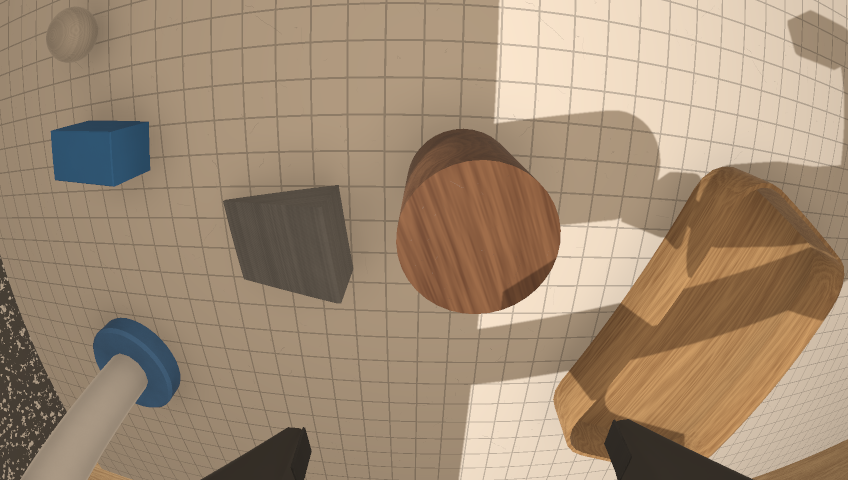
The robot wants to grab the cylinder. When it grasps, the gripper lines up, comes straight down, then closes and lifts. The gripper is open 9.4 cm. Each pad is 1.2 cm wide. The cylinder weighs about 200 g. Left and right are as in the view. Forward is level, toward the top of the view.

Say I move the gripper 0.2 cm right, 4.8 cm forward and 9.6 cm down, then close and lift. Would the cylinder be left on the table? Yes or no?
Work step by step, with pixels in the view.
Open fingertips: (352, 197) and (558, 197)
Their height above the table: 6.8 cm
Way in: clear.
The fingers overlap it by 2.6 cm from their tips.
Width at the pads: 6.5 cm
Once gripped, the pads press on it about 15° from head-on.
Weight: about 200 g
Center of mass: (469, 206), 1.1 cm horizontally from the middle of where it's gripped
The pads can hold that.
Answer: No

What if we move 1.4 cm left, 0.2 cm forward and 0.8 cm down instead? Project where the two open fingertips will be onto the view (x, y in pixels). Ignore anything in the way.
(270, 412) and (562, 414)

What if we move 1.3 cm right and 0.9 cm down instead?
(354, 421) and (634, 408)
